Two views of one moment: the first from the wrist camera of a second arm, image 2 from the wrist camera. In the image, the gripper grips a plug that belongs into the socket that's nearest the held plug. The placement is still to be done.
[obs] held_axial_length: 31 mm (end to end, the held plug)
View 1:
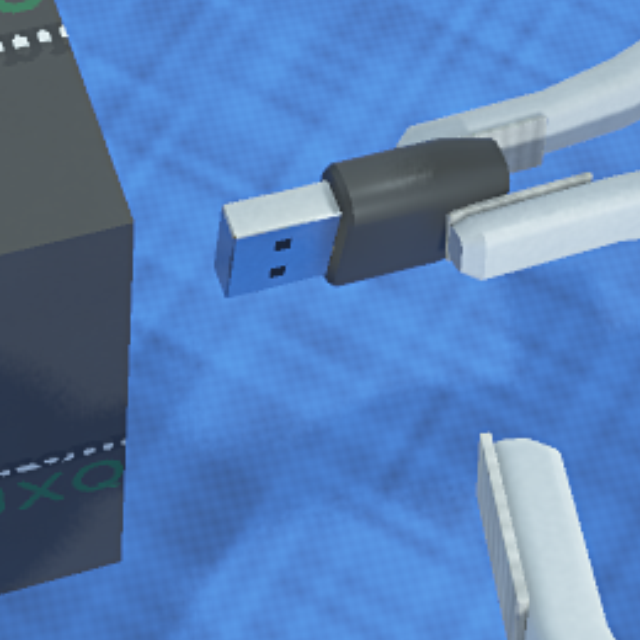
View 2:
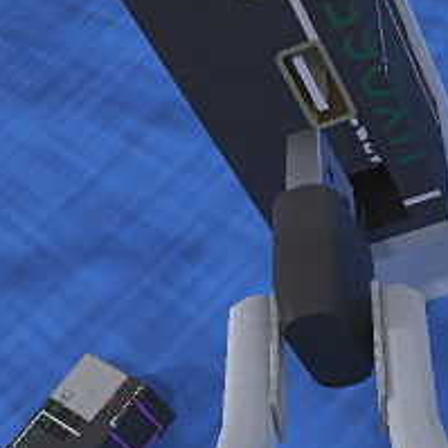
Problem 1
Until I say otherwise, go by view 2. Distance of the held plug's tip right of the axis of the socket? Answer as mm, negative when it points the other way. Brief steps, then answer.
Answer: Tip at [320, 163], socket at [316, 85]
Gap along the axis ≈ 16.1 mm
Pushed straight in, it lands at [316, 85]
Its miss has a component of 0.6 px left
Scale that way ≈ 7.28 px/mm
Offset = 0.6 / 7.28 = 0.1 mm
Final answer: -0.1
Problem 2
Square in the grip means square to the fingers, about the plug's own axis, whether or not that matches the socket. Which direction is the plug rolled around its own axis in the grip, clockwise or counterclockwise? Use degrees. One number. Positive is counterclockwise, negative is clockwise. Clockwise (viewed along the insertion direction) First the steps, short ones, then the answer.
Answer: Across its tip, its midline runs from [304, 168] to [336, 157]
Square in the fingers, that would run from [302, 164] to [338, 161]
So it's rolled about 17° counterclockwise
Final answer: 17
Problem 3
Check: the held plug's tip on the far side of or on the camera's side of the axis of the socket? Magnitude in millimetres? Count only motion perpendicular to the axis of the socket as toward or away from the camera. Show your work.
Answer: View 2: tip at [320, 163], socket at [316, 85]
View 1: tip at [223, 253], socket at [79, 289]
Let g be the gap along the axis, d the offset away from view 2's camera, and s the offset to the right in view 2
s ≈ -0.1 mm
In view 2 it looks 9.6 mm out along the axis: 0.6 g + 0.8 d = 9.6
In view 1 it looks 15.9 mm out along the axis: 0.99 g - 0.09 d - 0.11 s = 15.9
Solving: g = 16.0 mm, d = 0.0 mm
Final answer: 0.0 mm
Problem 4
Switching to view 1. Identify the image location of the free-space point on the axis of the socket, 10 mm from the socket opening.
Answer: [169, 266]
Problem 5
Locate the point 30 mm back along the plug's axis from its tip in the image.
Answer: [482, 191]
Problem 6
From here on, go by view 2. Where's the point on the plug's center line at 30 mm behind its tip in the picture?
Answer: [328, 347]
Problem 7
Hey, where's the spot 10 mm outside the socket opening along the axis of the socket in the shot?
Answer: [319, 132]
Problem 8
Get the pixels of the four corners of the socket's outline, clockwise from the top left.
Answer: [280, 57], [316, 44], [350, 113], [317, 124]
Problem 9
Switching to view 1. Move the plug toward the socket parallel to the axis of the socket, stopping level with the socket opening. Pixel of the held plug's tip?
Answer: [79, 289]
